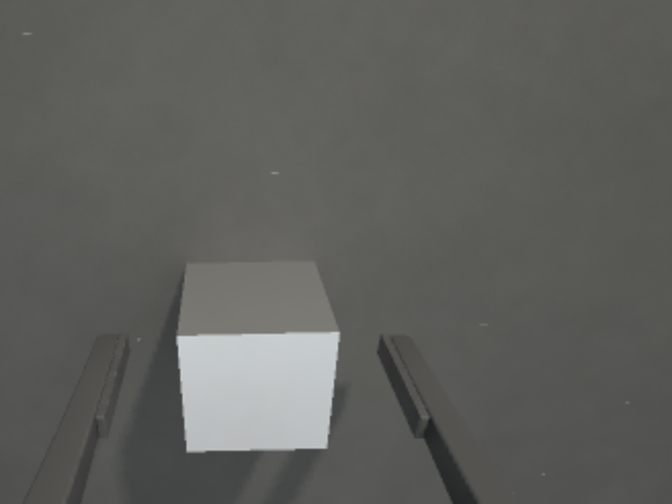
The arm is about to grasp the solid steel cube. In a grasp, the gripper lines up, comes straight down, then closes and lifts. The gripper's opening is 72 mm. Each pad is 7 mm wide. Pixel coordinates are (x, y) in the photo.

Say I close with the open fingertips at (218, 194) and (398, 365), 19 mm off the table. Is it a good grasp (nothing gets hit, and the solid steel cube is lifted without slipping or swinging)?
No
